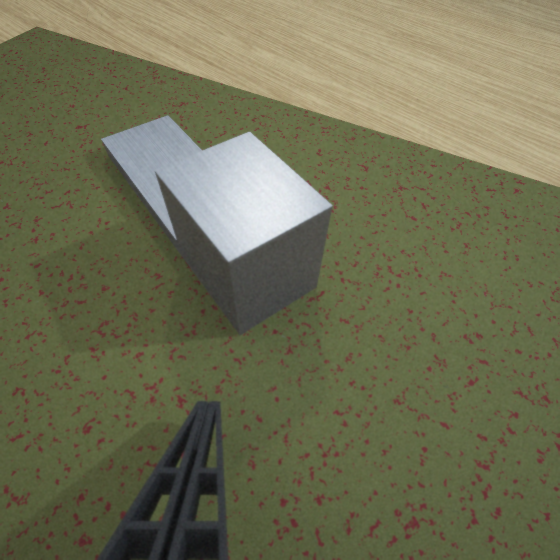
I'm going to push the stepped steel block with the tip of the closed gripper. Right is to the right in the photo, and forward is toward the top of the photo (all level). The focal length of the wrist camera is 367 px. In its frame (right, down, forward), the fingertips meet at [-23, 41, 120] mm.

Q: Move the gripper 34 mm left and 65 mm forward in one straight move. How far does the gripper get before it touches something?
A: All the way

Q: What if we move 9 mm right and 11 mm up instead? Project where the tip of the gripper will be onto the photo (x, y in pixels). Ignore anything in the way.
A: [233, 395]

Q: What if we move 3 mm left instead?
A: [198, 406]
